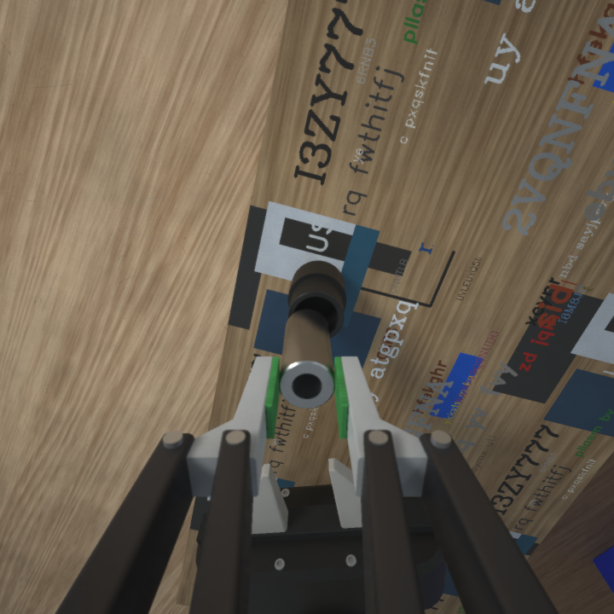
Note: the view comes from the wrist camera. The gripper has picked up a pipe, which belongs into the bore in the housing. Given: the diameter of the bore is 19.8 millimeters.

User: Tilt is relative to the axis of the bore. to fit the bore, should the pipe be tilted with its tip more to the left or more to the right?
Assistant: right
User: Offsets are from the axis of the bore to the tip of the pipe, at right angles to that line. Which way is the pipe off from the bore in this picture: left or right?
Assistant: left
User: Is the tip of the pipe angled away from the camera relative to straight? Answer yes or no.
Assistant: yes
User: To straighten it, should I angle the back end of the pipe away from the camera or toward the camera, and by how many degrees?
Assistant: Away from the camera, 2 degrees
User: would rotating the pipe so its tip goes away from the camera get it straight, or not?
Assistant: no
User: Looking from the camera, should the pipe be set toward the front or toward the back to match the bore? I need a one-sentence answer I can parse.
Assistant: It should be set toward the front.
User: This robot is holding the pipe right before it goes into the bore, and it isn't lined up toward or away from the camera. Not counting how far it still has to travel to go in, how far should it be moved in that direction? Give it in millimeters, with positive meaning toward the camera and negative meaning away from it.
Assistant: +4.7 mm
